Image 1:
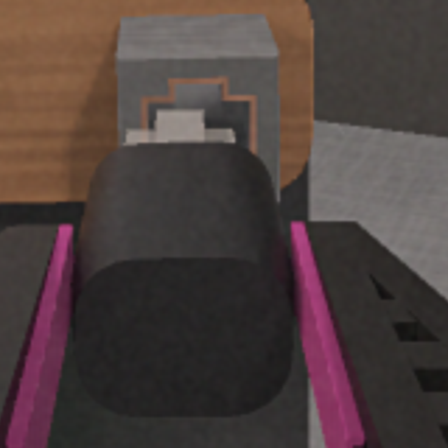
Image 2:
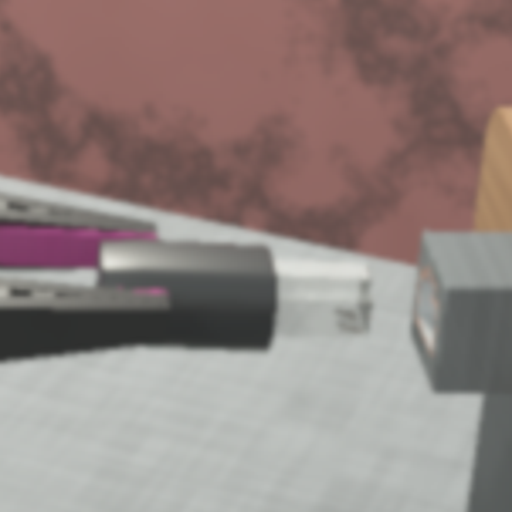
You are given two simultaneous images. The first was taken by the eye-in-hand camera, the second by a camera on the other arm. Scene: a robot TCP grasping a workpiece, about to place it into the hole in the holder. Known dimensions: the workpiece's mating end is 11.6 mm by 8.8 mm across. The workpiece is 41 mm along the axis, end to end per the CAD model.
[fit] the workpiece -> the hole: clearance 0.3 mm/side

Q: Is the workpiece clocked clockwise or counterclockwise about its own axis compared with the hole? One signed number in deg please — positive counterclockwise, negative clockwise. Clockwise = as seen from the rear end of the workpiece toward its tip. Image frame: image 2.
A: 0.0
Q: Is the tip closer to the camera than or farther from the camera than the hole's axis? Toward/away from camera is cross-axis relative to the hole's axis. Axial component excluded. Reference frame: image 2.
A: farther
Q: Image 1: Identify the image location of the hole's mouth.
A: (199, 131)
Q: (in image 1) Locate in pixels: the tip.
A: (180, 158)
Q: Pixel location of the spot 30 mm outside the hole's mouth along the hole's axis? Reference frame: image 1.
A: (210, 239)
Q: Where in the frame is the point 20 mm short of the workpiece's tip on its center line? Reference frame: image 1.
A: (181, 228)
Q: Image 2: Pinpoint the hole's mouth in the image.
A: (426, 311)
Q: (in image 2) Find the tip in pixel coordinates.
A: (365, 302)
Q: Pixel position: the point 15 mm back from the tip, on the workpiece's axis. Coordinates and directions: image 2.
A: (269, 298)
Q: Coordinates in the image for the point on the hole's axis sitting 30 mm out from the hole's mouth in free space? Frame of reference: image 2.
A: (234, 309)
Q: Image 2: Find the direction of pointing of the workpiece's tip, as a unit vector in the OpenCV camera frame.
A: [0.99, 0.04, 0.10]
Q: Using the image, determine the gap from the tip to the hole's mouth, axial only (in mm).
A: 9.3
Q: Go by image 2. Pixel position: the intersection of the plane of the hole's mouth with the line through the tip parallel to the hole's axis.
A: (423, 303)
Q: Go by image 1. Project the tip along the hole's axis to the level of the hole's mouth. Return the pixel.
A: (178, 130)
